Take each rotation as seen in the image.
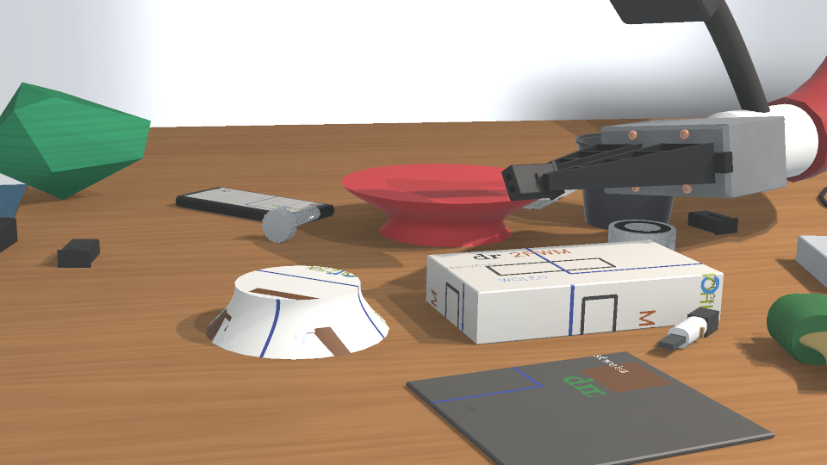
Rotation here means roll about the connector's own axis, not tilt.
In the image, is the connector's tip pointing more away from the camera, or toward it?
toward
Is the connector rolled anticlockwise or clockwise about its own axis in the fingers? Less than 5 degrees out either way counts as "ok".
anticlockwise
